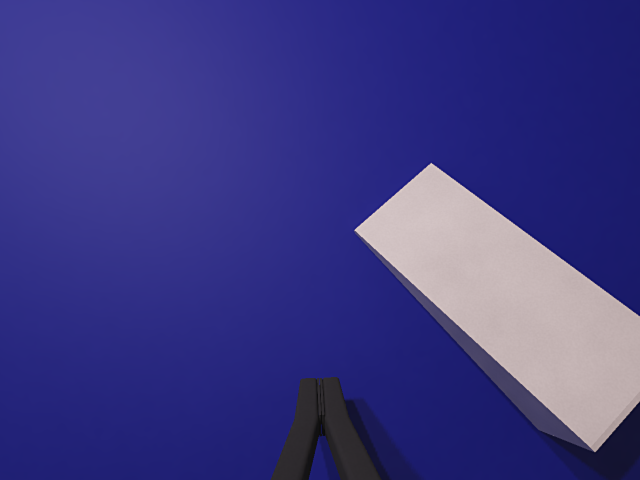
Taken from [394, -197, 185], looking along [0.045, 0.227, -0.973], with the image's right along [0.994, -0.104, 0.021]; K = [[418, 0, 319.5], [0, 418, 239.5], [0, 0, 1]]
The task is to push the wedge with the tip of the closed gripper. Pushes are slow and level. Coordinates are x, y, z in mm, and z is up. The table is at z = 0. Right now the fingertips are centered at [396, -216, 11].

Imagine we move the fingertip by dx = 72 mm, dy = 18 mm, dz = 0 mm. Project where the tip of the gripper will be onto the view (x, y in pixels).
[490, 323]

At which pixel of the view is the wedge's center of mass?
[519, 313]

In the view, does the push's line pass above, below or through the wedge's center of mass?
Through it

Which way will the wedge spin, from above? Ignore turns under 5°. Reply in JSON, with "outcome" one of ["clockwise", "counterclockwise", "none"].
{"outcome": "none"}

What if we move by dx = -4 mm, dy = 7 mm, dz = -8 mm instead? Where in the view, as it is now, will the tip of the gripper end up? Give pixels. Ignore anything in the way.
[307, 369]
